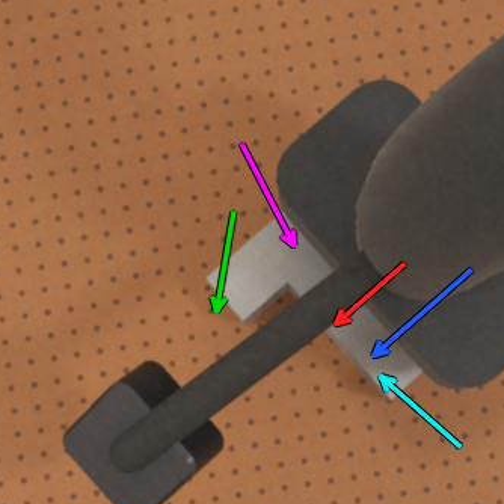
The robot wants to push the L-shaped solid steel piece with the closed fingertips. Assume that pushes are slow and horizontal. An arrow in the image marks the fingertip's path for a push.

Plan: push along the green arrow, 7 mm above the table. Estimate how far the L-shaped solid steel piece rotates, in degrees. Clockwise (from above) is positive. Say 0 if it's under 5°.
-25
